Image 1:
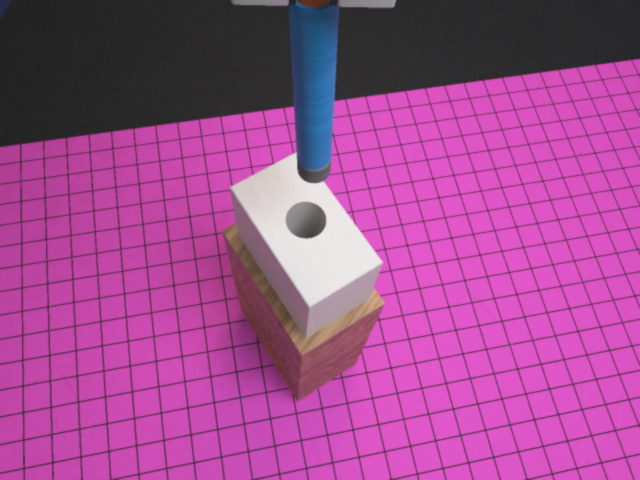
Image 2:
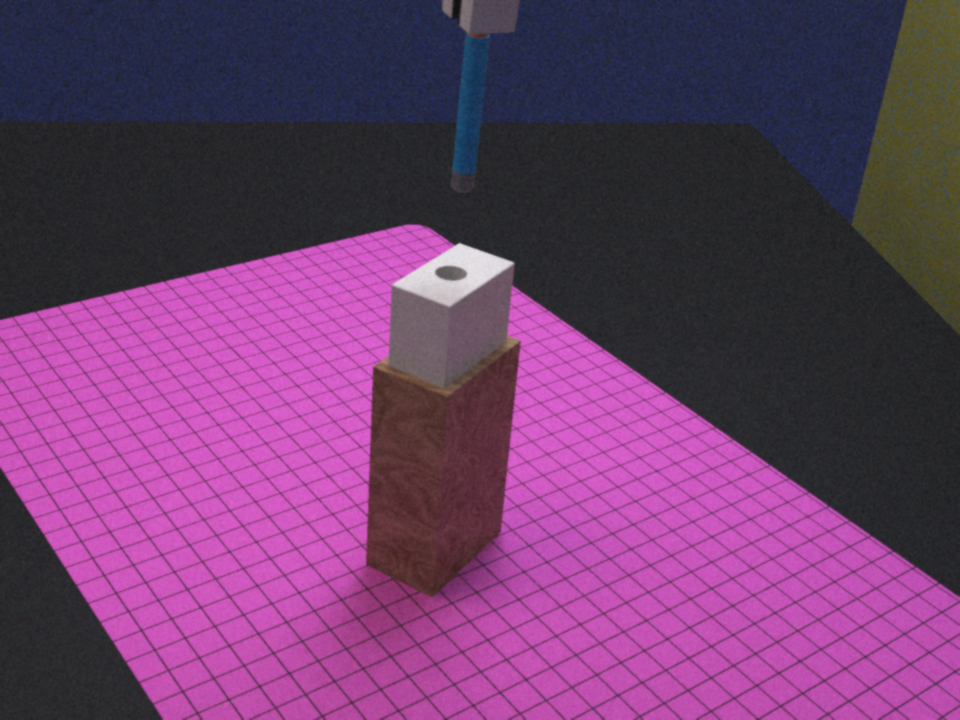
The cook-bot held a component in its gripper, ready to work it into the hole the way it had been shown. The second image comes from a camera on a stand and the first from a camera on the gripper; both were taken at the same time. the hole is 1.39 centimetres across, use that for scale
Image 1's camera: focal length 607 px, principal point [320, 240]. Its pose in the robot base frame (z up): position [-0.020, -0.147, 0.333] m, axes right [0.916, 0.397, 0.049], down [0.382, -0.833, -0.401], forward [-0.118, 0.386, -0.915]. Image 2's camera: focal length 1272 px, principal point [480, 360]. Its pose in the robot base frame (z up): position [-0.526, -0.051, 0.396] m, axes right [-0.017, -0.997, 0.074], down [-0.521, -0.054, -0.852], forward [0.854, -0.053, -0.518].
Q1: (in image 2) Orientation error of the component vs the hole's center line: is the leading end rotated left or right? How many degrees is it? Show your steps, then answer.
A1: Leading end at [462, 188]
50 mm back along its center line: [474, 71]
If it were straight, that would be at [470, 69]
The difference has a component of 3.5 px right
At about 2.59 px/mm, that's 3.5 / 2.59 = 1.4 mm
Its tail end leans asin(1.4 / 50) = 2° that way, so its leading end points left
Final answer: Left, 2°
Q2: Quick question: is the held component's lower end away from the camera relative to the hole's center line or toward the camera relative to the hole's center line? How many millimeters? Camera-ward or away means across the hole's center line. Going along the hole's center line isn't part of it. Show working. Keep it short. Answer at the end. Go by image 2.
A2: Image 2: leading end at [462, 188], hole at [451, 273]
Image 1: leading end at [314, 170], hole at [306, 219]
Let g be the gap along the axis, d the offset away from image 2's camera, and s the offset to the right in image 2
s ≈ 2.1 mm
In image 2 it looks 34.5 mm out along the axis: 0.89 g + 0.46 d = 34.5
In image 1 it looks 1.3 mm across the axis (right is positive): 0.92 d - 0.38 s = 1.3
Solving: g = 37.6 mm, d = 2.3 mm
Final answer: Away, 2.3 mm
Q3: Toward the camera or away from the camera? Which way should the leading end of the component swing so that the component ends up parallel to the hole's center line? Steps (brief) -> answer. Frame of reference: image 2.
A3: If it were straight, the component would be seen about 66° from end-on
It's seen about 65° from end-on
Its tail end leans 66 - 65 = 1° toward the camera, so its leading end points away from the camera
Final answer: Toward
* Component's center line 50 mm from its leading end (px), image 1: [314, 46]
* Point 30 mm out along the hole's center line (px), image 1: [308, 175]
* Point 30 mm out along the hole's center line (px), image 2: [455, 207]
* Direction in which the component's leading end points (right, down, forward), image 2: [-0.10, 0.83, 0.54]
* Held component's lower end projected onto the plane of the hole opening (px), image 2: [456, 270]
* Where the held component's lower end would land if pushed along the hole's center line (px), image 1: [309, 227]
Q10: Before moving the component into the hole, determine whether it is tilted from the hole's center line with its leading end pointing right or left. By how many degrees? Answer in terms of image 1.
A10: Right, 2°
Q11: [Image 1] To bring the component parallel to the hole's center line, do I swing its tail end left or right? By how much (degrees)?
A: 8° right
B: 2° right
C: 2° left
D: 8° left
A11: B
